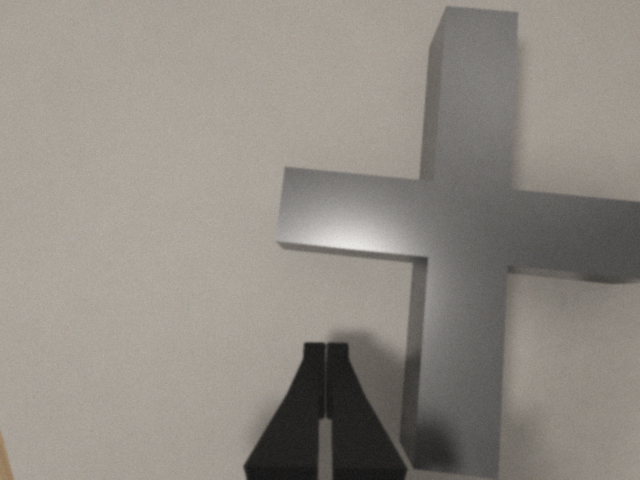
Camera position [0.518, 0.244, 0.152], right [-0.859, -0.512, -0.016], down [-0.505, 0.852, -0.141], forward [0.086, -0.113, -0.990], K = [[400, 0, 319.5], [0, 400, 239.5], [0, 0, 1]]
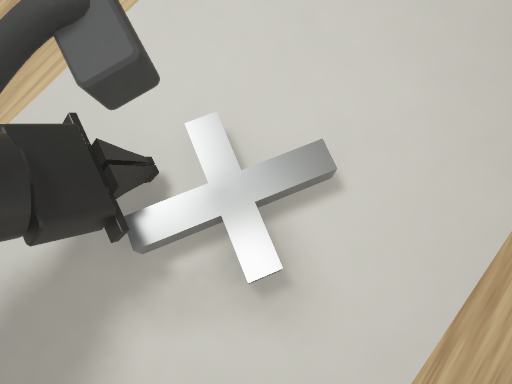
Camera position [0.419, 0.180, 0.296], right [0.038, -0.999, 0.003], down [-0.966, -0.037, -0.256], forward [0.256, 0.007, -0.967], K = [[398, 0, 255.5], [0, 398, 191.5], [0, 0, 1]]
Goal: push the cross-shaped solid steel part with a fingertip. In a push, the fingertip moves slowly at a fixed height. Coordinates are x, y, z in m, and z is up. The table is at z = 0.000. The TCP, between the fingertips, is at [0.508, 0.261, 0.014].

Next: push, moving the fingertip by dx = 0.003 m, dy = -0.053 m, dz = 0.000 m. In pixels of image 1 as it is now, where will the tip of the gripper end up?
[395, 216]

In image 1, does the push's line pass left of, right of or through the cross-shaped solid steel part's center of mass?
Left of it

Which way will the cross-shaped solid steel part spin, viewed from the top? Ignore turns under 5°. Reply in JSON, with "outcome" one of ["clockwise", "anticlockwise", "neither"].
{"outcome": "clockwise"}

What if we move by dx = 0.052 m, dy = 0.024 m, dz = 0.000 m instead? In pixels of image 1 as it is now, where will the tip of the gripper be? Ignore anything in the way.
[159, 337]

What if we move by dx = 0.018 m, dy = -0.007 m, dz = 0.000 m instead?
[291, 309]

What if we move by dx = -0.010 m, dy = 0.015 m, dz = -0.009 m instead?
[329, 405]
